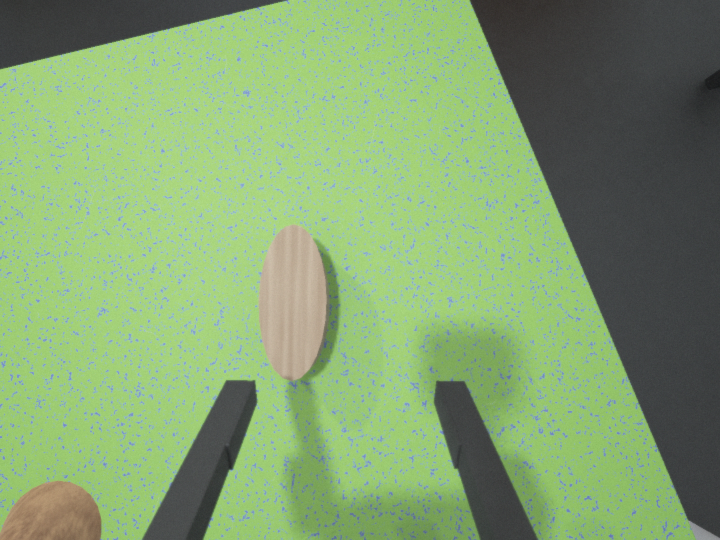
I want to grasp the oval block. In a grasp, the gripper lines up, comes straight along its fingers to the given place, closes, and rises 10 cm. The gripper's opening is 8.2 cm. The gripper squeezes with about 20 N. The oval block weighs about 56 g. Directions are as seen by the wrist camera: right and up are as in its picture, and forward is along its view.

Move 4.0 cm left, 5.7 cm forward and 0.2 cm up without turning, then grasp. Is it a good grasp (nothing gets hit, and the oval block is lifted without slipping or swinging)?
Yes.

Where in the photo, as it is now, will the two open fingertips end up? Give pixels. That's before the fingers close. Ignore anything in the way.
[220, 356] and [352, 356]

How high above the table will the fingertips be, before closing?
1.7 cm

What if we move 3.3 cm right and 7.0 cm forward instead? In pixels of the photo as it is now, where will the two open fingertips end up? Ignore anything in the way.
[338, 353] and [461, 354]

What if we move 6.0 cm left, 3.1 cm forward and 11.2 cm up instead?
[164, 165] and [314, 168]

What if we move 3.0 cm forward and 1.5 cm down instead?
[272, 399] and [423, 400]

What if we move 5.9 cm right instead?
[384, 390] and [561, 391]

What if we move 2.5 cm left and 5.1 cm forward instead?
[240, 361] and [375, 362]

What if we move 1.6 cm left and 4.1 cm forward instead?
[249, 366] and [391, 366]

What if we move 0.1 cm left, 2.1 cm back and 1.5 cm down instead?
[238, 448] and [444, 448]

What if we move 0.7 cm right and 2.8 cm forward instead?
[284, 372] and [435, 372]
